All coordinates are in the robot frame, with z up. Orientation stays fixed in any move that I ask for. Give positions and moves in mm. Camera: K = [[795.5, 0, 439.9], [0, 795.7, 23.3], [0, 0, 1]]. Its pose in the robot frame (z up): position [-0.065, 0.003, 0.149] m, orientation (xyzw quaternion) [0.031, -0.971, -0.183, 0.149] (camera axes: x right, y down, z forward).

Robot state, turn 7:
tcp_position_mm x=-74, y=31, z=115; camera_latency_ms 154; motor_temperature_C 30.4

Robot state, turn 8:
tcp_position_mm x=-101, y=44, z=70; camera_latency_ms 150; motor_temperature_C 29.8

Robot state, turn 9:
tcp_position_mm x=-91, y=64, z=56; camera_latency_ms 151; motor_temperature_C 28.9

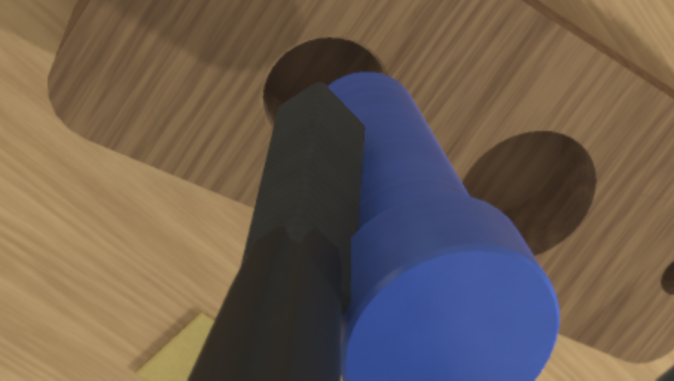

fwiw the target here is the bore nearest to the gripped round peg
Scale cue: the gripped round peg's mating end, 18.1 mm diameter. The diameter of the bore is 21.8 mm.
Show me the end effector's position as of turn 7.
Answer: x=-74, y=31, z=115

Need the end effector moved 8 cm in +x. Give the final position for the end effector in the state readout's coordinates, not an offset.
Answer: x=-11, y=64, z=56
